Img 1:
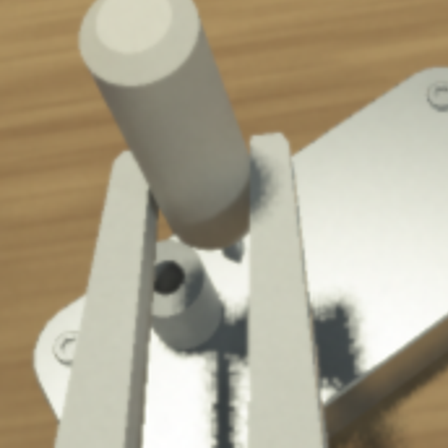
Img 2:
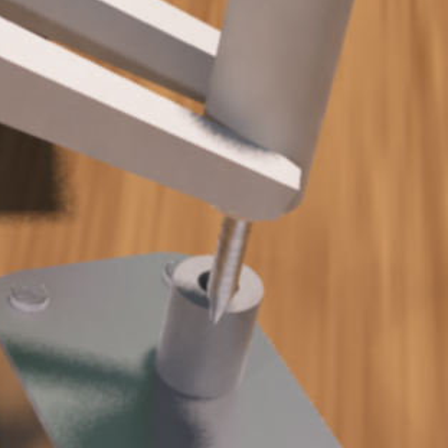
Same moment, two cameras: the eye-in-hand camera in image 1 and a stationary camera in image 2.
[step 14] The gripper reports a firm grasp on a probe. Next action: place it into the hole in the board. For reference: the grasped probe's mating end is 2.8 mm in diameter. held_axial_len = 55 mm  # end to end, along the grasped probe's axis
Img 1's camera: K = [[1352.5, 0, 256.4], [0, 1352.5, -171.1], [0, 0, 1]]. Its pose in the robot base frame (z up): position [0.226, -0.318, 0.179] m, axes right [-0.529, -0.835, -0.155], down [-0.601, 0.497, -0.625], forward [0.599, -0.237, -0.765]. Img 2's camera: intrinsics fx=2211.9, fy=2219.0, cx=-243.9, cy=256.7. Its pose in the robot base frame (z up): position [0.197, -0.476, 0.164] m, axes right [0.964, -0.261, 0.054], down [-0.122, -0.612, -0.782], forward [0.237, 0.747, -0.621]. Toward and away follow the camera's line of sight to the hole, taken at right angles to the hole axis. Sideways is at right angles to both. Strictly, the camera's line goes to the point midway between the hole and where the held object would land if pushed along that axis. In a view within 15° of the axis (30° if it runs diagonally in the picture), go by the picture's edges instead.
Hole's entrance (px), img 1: [166, 277]
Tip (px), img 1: [239, 263]
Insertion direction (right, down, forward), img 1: [0.16, 0.63, 0.76]
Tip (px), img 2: [213, 322]
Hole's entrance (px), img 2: [218, 283]
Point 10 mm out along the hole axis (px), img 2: [236, 205]
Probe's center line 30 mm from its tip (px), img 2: [274, 68]
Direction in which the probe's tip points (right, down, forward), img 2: [-0.05, 0.78, 0.62]
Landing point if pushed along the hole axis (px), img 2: [209, 338]
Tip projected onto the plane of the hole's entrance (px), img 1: [242, 269]
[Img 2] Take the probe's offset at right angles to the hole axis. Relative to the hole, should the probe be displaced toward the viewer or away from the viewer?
Away from the viewer
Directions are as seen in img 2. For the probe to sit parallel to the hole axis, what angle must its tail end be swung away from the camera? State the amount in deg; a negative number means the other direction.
0
